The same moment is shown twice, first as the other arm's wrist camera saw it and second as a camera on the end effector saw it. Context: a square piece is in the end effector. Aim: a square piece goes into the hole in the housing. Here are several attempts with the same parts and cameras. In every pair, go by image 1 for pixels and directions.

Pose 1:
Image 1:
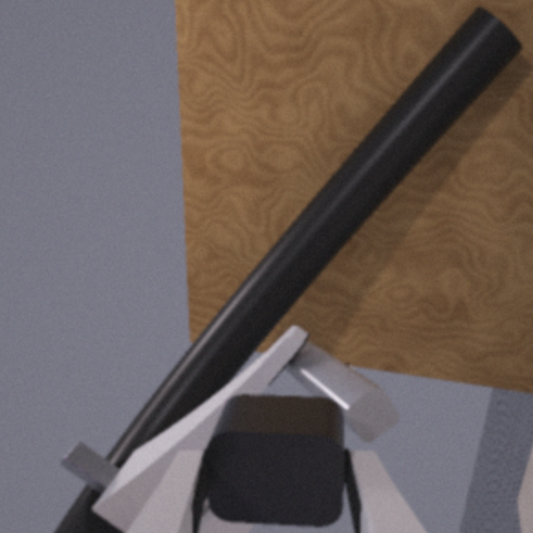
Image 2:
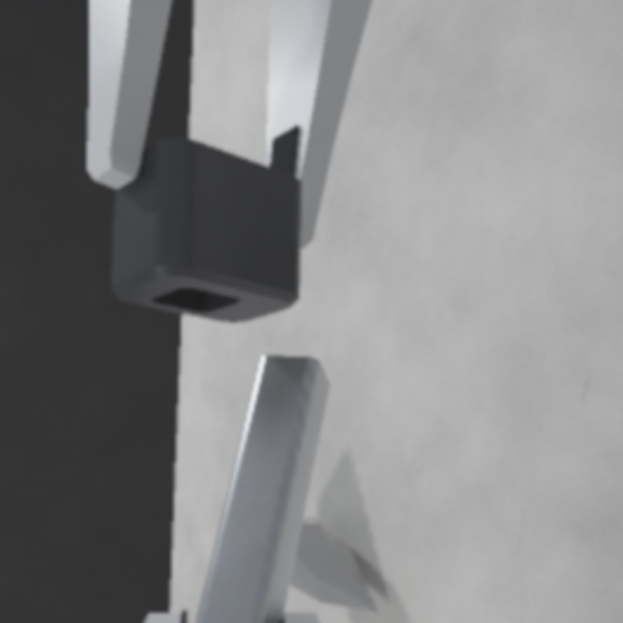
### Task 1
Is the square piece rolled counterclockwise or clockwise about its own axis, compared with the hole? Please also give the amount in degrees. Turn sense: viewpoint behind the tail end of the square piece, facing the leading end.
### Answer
32 degrees clockwise
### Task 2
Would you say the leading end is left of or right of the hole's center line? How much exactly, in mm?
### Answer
20.9 mm right
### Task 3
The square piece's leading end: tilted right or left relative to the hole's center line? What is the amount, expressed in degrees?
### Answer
19 degrees right
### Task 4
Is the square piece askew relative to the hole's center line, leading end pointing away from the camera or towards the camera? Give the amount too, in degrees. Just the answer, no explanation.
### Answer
7 degrees towards

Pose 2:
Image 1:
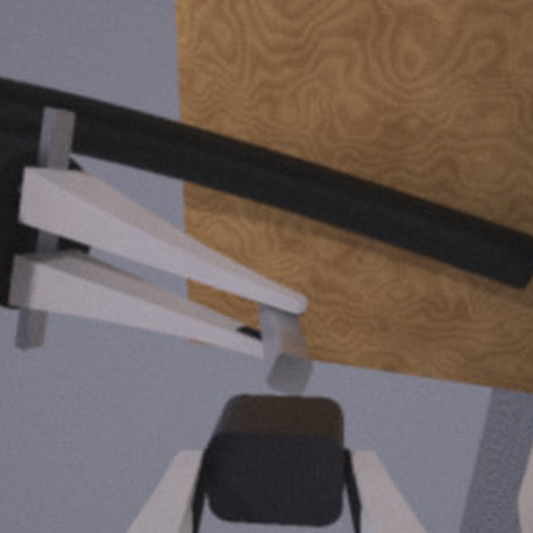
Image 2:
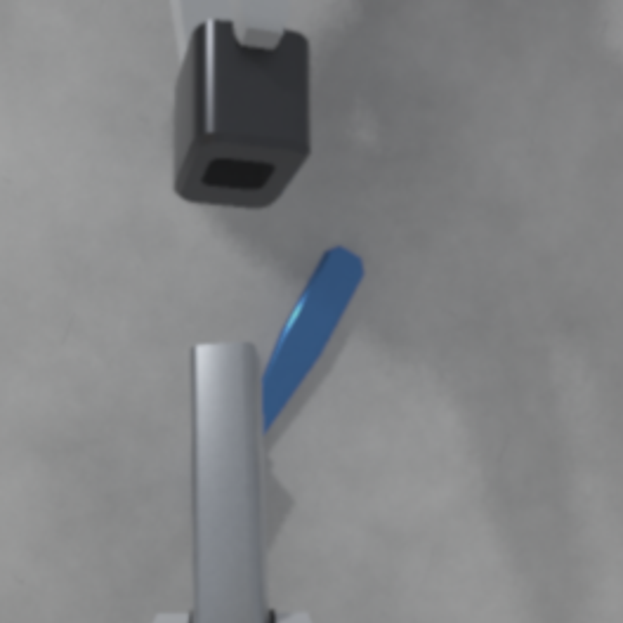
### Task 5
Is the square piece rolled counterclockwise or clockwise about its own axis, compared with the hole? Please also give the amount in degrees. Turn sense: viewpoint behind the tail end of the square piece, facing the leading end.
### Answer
22 degrees counterclockwise
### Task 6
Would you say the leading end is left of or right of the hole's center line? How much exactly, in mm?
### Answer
0.3 mm right
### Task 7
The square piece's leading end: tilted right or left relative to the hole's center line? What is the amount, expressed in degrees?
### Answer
8 degrees right

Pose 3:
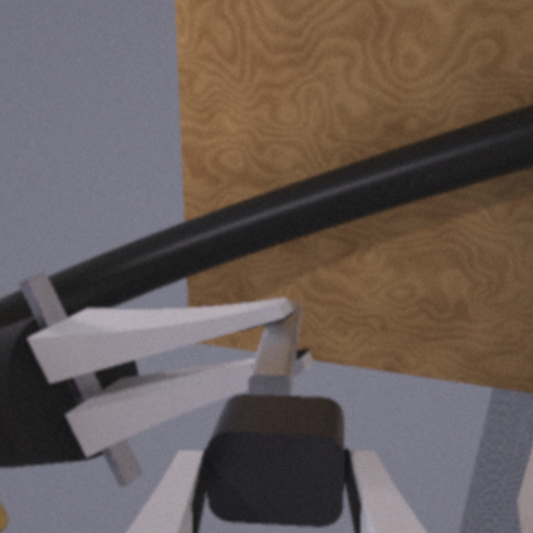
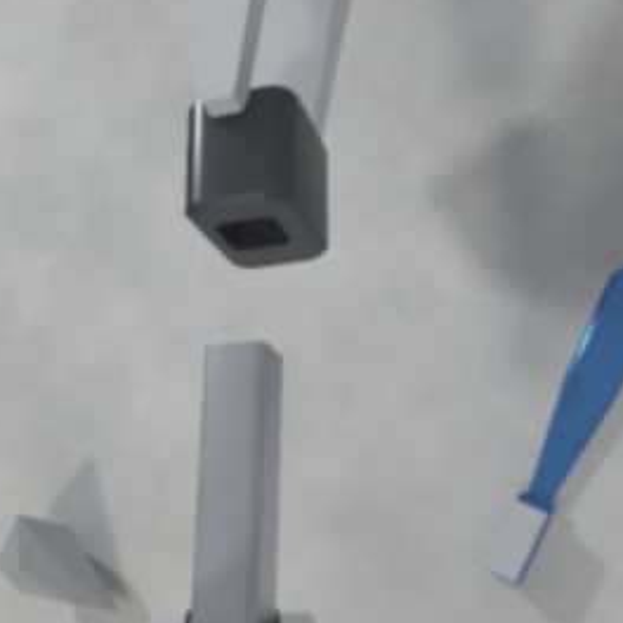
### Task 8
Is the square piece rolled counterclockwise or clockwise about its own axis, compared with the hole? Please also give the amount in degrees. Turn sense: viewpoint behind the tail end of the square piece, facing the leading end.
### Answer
0 degrees
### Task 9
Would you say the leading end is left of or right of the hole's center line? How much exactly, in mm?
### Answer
3.8 mm left
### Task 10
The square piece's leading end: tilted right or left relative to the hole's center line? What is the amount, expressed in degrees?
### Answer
1 degree right
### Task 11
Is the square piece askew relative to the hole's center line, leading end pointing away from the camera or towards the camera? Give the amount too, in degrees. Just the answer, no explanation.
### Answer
1 degree away

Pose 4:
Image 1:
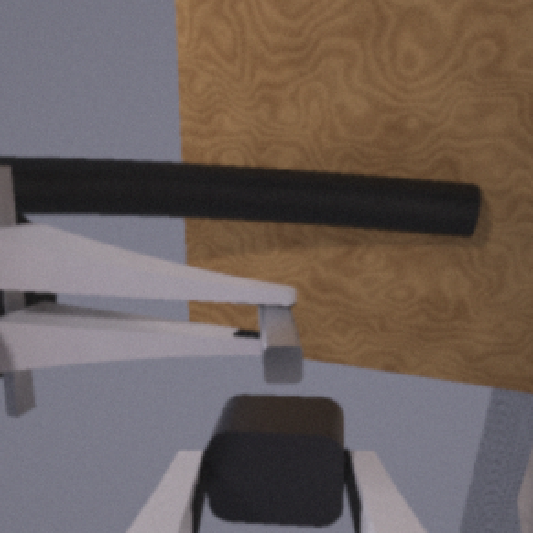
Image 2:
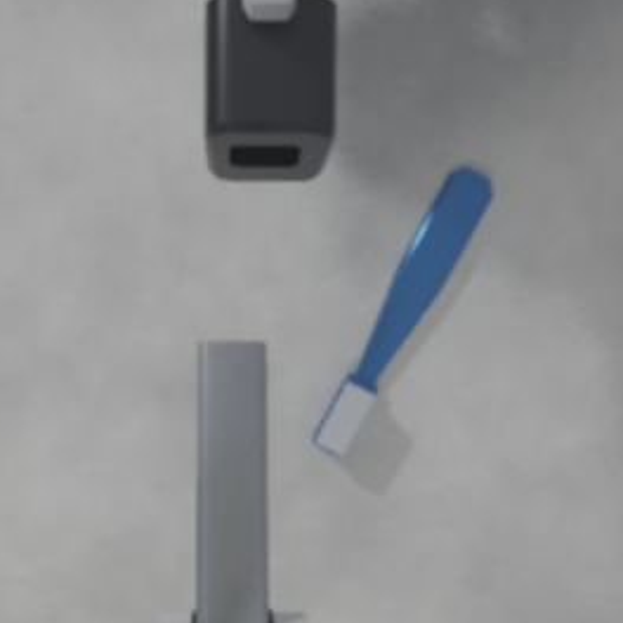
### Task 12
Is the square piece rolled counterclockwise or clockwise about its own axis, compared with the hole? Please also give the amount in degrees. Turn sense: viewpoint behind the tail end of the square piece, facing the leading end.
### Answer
0 degrees
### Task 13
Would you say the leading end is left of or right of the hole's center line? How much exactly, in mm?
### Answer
2.0 mm left
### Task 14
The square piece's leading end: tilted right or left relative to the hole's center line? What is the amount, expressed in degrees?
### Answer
8 degrees right
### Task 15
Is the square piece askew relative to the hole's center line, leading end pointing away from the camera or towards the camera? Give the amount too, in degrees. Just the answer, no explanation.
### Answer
2 degrees towards
